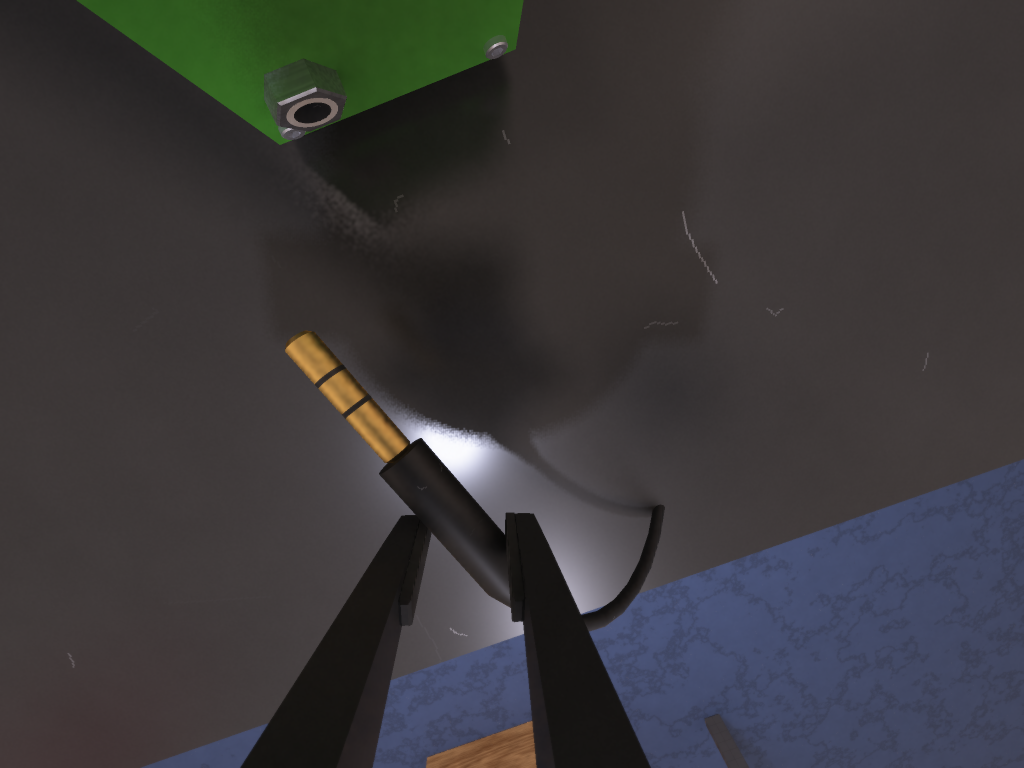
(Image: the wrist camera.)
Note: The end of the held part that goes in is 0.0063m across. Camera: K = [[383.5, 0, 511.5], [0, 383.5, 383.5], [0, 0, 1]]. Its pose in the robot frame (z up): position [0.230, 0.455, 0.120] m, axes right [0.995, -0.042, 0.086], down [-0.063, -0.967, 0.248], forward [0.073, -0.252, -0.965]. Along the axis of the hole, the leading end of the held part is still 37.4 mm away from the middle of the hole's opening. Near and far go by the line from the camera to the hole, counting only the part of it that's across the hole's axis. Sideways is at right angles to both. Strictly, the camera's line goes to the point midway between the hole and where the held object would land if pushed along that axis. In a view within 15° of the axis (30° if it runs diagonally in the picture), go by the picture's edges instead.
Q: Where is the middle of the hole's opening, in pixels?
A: (312, 113)

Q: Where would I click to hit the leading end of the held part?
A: (296, 337)

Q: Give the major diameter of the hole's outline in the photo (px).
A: 38 px

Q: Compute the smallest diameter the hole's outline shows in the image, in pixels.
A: 20 px

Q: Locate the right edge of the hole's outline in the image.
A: (331, 109)

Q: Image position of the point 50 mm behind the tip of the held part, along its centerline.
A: (462, 526)

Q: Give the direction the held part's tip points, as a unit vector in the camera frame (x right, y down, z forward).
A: [-0.61, -0.78, -0.16]

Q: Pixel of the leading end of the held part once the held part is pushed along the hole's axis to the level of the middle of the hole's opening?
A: (181, 126)

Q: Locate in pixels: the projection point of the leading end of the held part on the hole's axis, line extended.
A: (398, 299)

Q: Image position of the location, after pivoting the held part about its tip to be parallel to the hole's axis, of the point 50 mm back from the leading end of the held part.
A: (409, 544)

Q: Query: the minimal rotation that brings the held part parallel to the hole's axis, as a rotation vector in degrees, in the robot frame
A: [5, 2, -16]

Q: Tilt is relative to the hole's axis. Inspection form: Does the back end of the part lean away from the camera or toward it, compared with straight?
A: The back end leans 10.2° toward the camera.

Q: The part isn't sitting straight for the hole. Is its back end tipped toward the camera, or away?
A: Toward

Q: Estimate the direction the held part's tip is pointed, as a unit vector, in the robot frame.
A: [-0.57, 0.82, -0.09]

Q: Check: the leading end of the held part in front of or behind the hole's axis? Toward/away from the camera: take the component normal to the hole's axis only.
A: in front

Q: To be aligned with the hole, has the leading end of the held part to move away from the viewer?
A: yes

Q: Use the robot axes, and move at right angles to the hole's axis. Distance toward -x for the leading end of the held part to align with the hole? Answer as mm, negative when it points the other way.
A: -17.5

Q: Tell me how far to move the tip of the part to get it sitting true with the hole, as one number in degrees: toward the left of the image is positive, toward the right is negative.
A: -13.9°

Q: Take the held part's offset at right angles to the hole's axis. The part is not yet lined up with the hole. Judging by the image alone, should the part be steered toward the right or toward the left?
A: Toward the right

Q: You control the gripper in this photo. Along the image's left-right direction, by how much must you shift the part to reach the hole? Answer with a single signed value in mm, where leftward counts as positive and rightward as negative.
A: -20.9 mm

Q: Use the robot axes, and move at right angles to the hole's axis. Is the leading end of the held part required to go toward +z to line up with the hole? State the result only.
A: no
